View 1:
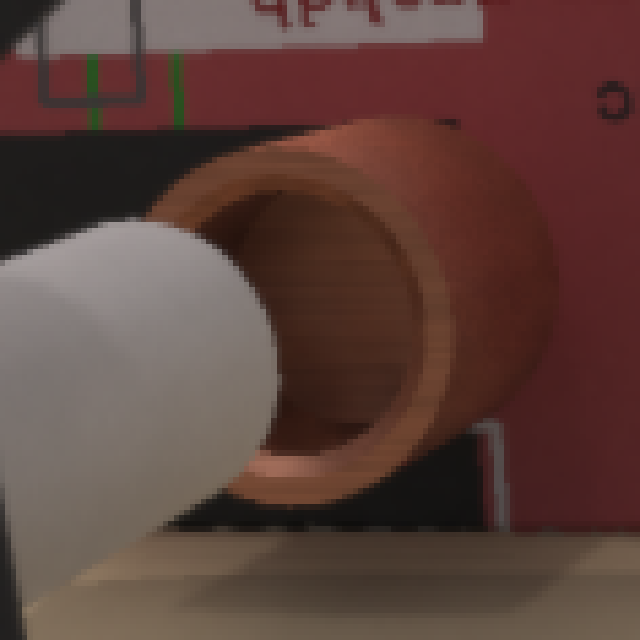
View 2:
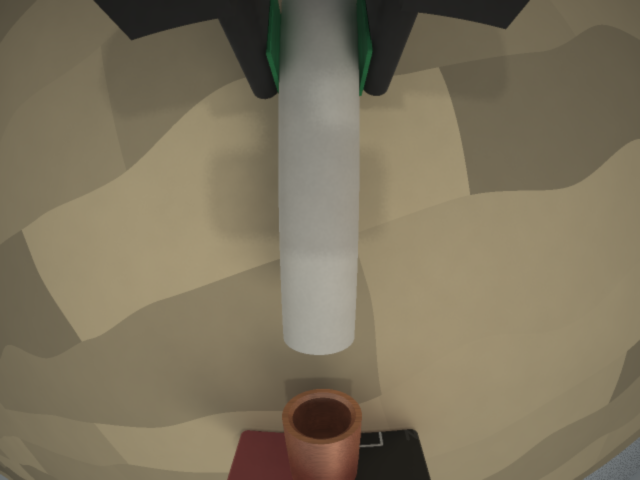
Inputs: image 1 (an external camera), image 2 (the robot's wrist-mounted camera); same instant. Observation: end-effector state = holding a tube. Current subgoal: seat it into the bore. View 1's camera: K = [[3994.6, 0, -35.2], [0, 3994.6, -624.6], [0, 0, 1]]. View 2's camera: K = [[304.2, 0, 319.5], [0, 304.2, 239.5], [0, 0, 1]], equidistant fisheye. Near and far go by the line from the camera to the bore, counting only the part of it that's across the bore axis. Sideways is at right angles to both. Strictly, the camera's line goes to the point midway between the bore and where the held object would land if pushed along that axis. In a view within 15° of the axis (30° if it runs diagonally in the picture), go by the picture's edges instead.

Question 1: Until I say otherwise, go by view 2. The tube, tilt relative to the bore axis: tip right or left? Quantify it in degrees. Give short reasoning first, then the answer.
Tip at (318, 335)
50 mm back along its center line: (318, 142)
If it were straight, that would be at (312, 141)
The difference has a component of 6.3 px right
At about 4.3 px/mm, that's 6.3 / 4.3 = 1.5 mm
Its rear end leans asin(1.5 / 50) = 2° that way, so its tip points left
Answer: 2° left
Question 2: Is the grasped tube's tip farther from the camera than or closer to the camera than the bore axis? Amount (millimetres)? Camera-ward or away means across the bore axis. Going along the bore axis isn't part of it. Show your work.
View 2: tip at (318, 335), bore at (321, 414)
View 1: tip at (142, 365), bore at (281, 325)
Let g be the gap along the axis, d the offset away from view 2's camera, and s the offset to the right in view 2
s ≈ -0.1 mm
In view 2 it looks 21.3 mm out along the axis: 0.68 g + 0.73 d = 21.3
In view 1 it looks -1.0 mm across the axis (down is positive): 0.96 d - 0.29 s = -1.0
Solving: g = 32.5 mm, d = -1.1 mm
Answer: 1.1 mm closer
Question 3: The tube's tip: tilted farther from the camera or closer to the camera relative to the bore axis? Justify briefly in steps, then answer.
If it were straight, the tube would be seen about 58° from end-on
It's seen about 60° from end-on
Its rear end leans 60 - 58 = 2° farther from the camera, so its tip points closer to the camera
Answer: closer
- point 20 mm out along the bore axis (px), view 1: (199, 358)
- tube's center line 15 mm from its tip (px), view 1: (61, 404)
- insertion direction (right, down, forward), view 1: [0.36, 0.10, 0.93]
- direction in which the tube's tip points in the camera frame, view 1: [0.38, 0.06, 0.92]
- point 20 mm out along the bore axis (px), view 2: (320, 368)
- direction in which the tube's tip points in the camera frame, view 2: [0.00, 0.98, 0.20]
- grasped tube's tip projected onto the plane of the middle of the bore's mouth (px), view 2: (321, 416)
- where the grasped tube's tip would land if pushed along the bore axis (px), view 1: (281, 311)
